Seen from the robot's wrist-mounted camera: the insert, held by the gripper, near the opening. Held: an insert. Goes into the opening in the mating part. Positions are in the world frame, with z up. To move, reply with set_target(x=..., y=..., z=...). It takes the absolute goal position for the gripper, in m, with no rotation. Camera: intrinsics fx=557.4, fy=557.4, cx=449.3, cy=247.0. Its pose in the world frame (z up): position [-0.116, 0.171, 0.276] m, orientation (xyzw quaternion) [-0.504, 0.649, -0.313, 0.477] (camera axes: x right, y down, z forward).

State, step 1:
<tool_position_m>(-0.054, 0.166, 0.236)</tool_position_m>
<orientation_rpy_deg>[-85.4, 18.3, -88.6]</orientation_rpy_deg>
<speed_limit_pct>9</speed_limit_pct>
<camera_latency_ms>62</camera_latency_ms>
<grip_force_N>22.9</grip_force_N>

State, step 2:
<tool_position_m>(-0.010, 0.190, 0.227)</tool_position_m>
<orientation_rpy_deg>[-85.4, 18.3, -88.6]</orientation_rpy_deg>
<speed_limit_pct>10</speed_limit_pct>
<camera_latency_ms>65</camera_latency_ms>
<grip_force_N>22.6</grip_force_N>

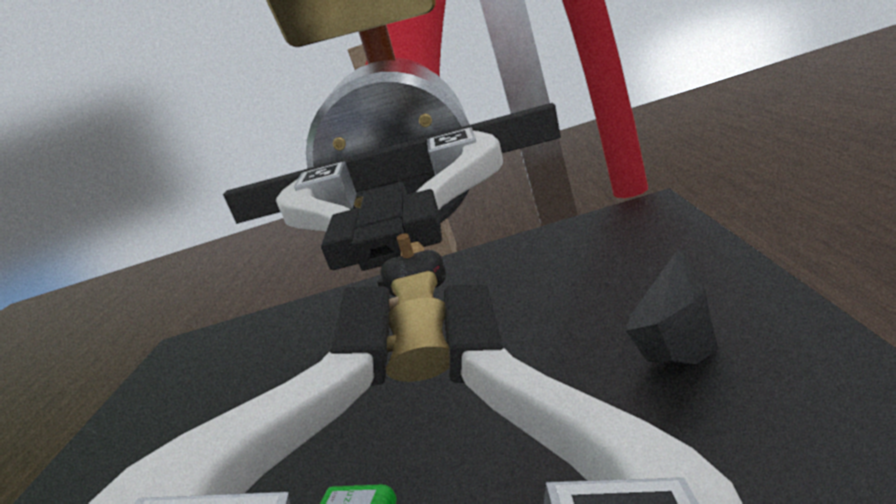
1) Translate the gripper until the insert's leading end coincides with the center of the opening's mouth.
set_target(x=-0.007, y=0.198, z=0.227)
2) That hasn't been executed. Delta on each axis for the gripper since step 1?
(0.044, 0.024, -0.009)
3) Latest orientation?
[-85.4, 18.3, -88.6]
